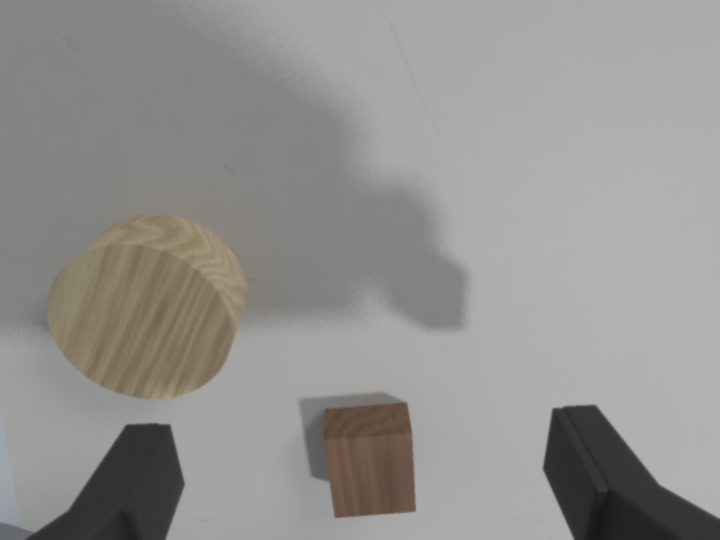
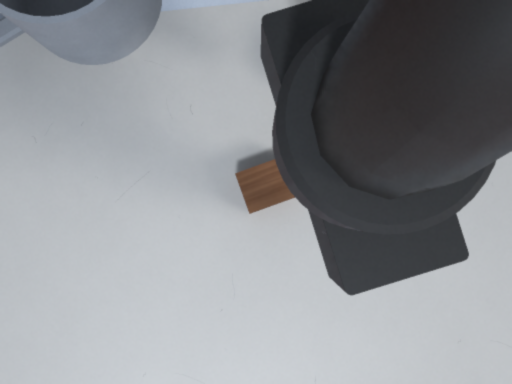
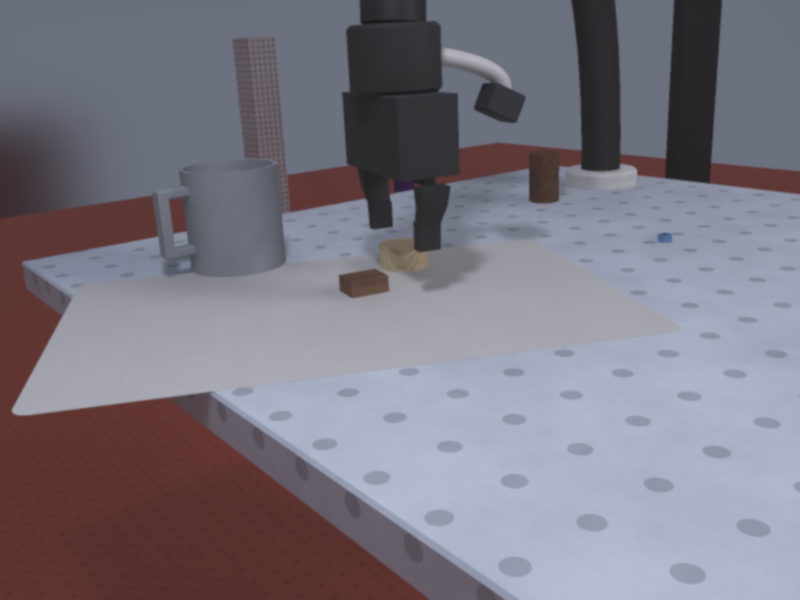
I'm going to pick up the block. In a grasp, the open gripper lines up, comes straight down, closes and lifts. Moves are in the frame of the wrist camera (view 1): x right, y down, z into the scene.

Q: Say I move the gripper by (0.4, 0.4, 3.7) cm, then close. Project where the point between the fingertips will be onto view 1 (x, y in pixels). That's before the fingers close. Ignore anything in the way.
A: (376, 416)

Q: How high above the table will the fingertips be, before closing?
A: 0.7 cm

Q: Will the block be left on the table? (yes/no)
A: no

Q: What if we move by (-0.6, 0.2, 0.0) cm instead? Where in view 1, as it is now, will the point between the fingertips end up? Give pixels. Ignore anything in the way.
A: (336, 454)

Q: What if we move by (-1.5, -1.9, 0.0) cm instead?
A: (296, 361)

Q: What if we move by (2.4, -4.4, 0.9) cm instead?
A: (464, 248)

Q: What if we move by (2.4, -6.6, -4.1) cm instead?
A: (529, 86)

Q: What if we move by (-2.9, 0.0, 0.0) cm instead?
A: (232, 446)

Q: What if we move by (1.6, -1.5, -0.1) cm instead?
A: (437, 379)
